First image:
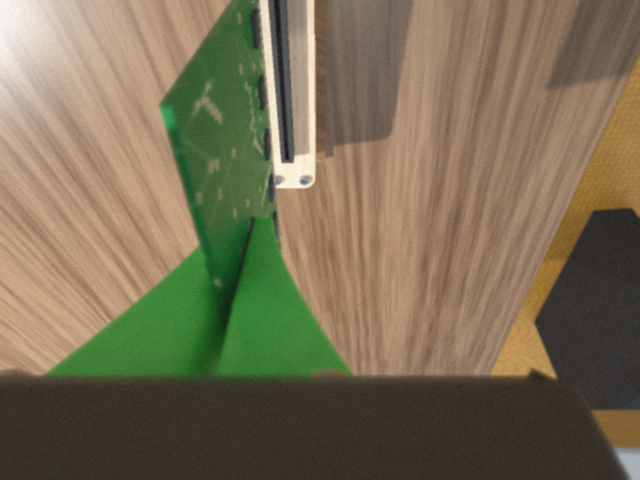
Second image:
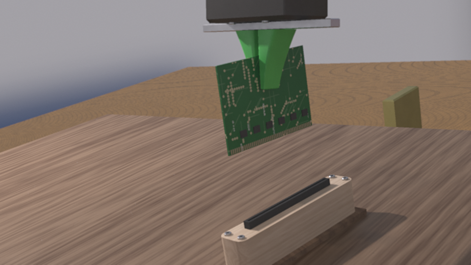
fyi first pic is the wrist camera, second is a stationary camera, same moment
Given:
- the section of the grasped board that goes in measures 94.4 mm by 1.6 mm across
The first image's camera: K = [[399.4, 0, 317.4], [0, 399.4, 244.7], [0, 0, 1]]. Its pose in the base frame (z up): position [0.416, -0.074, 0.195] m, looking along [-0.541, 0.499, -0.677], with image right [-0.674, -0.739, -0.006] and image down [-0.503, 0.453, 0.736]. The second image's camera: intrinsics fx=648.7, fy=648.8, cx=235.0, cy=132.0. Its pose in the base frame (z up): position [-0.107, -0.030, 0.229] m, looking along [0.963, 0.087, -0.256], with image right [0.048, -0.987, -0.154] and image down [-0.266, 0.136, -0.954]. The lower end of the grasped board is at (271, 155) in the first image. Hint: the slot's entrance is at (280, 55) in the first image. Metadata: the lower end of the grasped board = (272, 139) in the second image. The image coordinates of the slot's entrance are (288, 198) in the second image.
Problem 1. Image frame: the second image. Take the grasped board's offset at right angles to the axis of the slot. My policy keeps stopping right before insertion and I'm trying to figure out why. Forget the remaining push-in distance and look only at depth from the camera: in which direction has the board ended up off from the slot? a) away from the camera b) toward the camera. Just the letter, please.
b
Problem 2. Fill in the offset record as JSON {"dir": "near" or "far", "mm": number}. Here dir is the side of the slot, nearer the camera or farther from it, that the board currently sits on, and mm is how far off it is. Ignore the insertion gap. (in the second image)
{"dir": "near", "mm": 7}
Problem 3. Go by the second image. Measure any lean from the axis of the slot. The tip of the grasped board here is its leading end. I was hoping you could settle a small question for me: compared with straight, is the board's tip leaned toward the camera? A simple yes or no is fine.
Yes
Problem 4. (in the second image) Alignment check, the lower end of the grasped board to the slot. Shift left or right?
right
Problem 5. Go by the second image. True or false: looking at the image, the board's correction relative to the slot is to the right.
True
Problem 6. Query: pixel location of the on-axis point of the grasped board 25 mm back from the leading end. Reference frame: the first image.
(260, 207)
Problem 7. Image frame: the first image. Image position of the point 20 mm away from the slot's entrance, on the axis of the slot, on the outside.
(276, 79)
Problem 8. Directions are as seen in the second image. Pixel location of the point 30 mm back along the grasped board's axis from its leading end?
(267, 101)
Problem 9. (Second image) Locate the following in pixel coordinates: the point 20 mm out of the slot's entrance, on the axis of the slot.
(285, 174)
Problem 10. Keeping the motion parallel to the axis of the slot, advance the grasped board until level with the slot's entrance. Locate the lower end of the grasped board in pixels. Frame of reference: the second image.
(281, 202)
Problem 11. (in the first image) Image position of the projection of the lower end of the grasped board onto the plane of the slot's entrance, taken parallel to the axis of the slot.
(282, 78)
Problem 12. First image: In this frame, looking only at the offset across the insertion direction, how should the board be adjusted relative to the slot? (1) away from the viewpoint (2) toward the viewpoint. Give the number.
2
